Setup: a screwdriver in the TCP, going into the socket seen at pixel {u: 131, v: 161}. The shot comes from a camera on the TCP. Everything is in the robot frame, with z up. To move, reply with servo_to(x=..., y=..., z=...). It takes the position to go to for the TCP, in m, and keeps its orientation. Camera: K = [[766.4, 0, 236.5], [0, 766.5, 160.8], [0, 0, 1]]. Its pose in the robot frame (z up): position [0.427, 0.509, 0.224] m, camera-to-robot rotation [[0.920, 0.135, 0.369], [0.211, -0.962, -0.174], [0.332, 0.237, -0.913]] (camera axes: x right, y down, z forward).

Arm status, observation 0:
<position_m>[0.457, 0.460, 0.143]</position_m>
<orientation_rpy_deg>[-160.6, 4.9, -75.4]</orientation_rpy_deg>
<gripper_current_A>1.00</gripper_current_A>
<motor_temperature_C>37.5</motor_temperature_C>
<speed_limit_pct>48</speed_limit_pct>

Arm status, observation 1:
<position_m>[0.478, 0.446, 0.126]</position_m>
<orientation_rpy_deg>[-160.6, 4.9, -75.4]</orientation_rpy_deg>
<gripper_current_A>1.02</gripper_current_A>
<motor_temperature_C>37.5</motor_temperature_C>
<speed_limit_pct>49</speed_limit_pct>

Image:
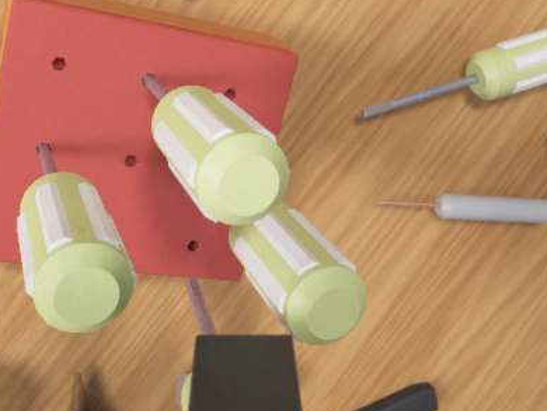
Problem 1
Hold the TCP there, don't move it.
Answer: servo_to(x=0.478, y=0.446, z=0.126)
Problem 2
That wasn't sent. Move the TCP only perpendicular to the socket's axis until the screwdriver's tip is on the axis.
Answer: servo_to(x=0.469, y=0.460, z=0.127)
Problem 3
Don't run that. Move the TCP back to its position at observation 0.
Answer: servo_to(x=0.457, y=0.460, z=0.143)
